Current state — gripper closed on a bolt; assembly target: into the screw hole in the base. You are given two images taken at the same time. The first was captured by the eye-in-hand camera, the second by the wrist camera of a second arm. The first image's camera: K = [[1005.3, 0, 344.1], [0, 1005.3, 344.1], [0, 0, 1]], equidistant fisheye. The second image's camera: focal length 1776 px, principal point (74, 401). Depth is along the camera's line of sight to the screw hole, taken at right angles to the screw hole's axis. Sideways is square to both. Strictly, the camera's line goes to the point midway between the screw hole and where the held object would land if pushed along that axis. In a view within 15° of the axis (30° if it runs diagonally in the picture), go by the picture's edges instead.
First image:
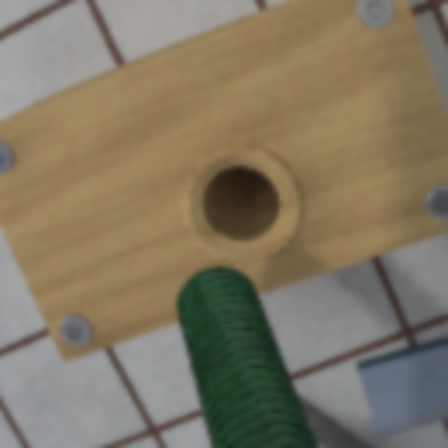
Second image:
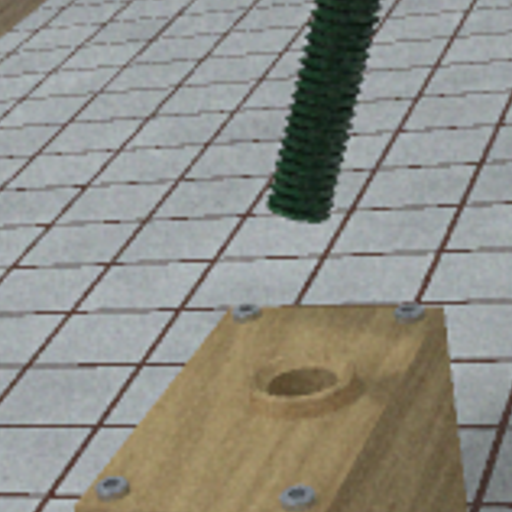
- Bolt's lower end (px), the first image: (216, 300)
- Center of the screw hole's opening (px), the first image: (239, 206)
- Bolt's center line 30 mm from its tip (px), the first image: (260, 436)
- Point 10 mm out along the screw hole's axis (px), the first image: (231, 222)
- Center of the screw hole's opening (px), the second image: (300, 374)
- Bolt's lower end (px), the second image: (297, 212)
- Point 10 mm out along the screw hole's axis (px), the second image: (293, 327)
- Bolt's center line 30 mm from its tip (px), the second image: (336, 48)
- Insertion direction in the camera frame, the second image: [0.20, 0.88, 0.44]
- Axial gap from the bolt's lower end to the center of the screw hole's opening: 33 mm
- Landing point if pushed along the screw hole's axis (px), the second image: (322, 377)
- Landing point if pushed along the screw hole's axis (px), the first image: (244, 233)
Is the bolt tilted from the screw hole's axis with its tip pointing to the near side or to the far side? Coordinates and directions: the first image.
Near side
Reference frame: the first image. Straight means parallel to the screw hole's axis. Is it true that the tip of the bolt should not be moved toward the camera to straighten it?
Yes
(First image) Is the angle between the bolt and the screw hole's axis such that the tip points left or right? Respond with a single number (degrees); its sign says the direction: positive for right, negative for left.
-21
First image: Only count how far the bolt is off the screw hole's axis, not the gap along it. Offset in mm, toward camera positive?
-4 mm
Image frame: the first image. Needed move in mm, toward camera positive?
4 mm
